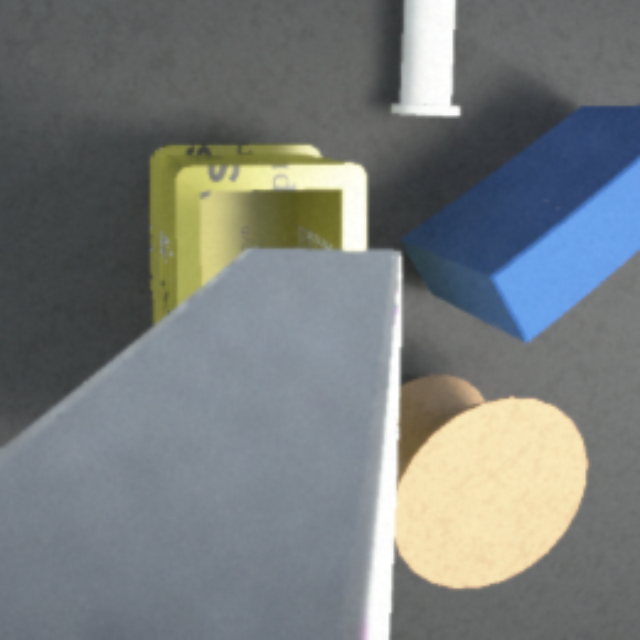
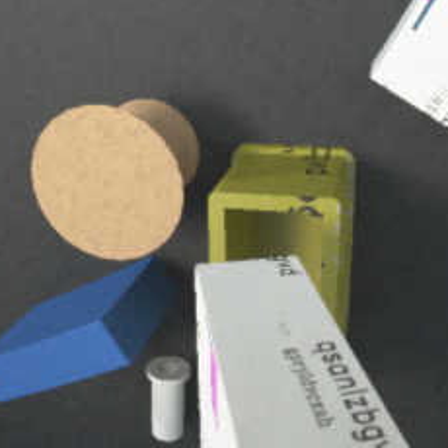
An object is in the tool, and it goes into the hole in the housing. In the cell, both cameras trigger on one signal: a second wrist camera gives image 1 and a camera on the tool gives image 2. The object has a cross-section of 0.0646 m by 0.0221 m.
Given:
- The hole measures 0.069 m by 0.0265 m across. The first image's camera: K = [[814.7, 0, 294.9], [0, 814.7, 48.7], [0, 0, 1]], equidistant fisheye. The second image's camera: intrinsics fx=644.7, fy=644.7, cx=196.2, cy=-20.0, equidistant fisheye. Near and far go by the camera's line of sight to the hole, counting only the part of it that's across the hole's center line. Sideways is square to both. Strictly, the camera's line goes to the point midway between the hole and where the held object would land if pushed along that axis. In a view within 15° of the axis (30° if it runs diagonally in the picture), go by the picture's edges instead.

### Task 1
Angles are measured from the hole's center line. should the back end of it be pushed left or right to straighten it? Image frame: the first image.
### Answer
right

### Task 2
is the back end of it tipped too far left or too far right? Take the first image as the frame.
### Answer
left

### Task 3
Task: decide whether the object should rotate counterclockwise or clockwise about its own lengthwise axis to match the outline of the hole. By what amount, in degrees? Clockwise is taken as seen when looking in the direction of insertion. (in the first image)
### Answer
0°

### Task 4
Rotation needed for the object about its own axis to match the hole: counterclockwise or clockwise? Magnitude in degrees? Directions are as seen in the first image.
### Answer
0°

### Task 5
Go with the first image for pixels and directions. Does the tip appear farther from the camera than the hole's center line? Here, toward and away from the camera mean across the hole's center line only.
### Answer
Yes

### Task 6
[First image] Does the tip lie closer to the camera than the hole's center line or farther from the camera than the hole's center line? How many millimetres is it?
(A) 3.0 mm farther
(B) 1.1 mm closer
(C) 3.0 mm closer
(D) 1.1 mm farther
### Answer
A
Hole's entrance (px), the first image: x=274, y=371
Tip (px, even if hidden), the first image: x=322, y=455
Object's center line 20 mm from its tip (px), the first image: x=305, y=516
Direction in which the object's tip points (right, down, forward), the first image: [0.14, 0.07, 0.99]
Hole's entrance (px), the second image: x=271, y=320
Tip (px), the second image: x=246, y=376
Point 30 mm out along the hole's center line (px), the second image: x=249, y=382
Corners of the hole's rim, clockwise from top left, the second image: x=224, y=207, x=323, y=212, x=313, y=415, x=226, y=406
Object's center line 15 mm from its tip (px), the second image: x=257, y=414
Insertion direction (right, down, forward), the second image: [0.28, -0.04, 0.96]
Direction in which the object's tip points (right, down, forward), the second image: [-0.10, -0.03, 0.99]
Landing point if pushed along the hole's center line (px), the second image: x=270, y=310
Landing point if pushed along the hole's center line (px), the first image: x=275, y=388

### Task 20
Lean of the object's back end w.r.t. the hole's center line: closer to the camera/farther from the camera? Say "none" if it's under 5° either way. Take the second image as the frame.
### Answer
Closer
